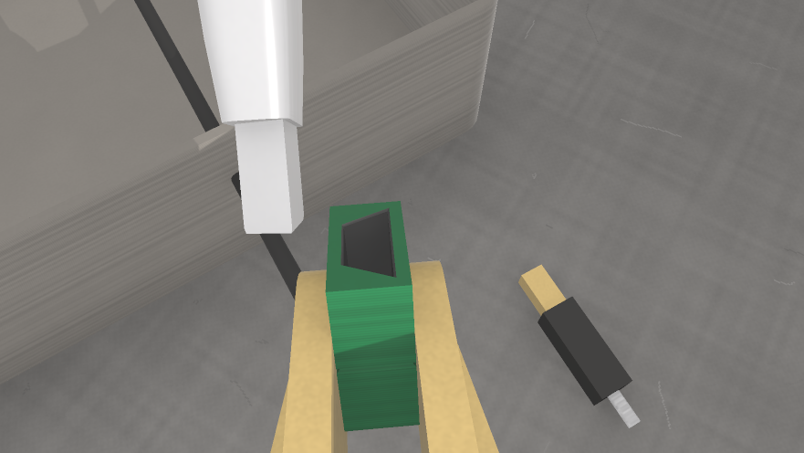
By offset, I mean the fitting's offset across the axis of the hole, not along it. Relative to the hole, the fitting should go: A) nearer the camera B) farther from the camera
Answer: B

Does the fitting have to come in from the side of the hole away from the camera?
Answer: No

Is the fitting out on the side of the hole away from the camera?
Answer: No

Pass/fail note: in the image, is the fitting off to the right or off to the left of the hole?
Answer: Off to the left

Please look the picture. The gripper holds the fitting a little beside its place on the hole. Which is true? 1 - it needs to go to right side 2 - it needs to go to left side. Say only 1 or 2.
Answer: 1

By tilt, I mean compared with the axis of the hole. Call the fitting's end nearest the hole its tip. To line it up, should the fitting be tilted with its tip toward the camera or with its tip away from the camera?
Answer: Tilt it 25° with its tip away from the camera.

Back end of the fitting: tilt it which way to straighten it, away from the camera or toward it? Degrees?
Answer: Toward the camera, 25°

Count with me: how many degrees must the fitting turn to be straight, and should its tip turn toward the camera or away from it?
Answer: 25 degrees, away from the camera.
